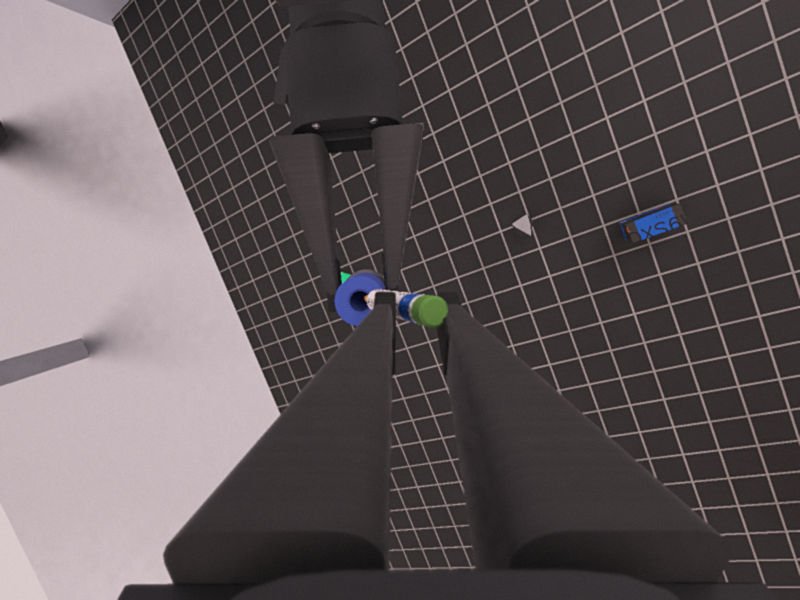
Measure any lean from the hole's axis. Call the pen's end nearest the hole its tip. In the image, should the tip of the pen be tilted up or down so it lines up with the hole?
up
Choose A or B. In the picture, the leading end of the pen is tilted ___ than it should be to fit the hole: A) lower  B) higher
A
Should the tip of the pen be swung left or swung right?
It should be swung right.
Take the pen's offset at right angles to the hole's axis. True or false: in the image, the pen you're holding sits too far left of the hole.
False
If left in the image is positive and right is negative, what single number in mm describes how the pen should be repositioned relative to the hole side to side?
+2.9 mm
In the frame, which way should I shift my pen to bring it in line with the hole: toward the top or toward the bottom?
bottom
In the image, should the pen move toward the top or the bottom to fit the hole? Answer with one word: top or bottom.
bottom
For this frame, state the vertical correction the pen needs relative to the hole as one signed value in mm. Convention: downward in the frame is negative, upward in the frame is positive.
-2.3 mm
